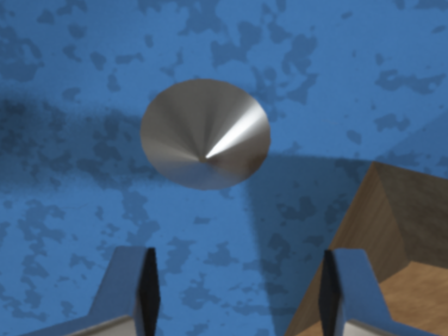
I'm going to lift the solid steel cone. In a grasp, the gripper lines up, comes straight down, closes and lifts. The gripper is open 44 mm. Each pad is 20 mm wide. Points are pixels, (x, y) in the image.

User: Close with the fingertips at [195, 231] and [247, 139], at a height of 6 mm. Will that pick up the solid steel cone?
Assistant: No.
